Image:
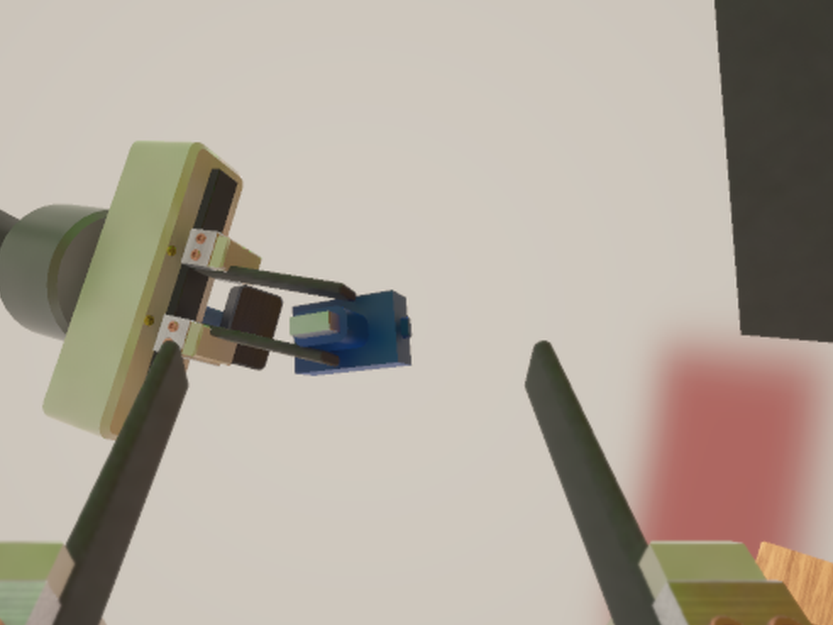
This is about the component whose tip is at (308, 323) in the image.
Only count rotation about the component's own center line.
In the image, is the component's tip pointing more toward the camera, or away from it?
toward

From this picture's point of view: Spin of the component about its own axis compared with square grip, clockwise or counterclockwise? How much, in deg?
18 degrees counterclockwise

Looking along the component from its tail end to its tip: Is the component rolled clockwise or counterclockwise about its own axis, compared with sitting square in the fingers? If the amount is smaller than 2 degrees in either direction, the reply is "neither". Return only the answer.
clockwise

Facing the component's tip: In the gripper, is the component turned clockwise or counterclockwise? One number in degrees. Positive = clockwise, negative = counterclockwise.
-18

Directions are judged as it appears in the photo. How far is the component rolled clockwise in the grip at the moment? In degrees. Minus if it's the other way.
-18
